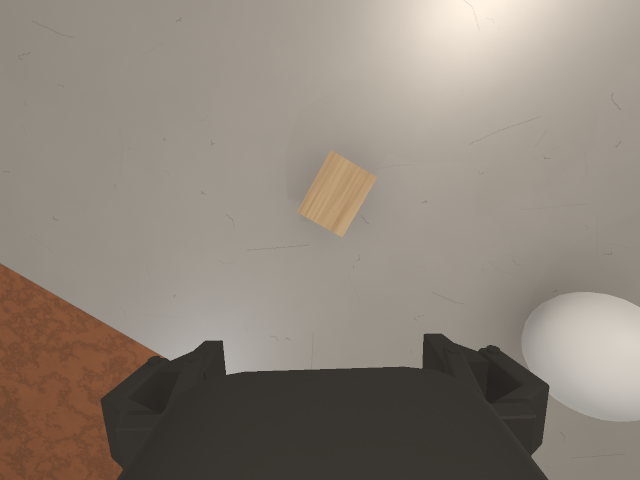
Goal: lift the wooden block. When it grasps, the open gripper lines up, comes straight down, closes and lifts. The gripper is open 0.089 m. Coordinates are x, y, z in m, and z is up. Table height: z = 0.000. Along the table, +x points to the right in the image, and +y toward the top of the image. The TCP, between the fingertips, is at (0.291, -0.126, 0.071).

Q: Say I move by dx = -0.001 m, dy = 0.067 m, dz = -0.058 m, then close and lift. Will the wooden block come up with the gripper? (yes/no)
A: yes

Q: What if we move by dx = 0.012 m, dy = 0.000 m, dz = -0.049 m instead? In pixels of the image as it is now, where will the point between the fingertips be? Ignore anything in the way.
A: (342, 311)

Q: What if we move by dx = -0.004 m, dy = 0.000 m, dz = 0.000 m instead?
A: (315, 357)

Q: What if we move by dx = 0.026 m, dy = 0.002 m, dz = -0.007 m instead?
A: (377, 345)

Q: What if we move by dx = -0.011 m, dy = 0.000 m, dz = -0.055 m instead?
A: (305, 307)
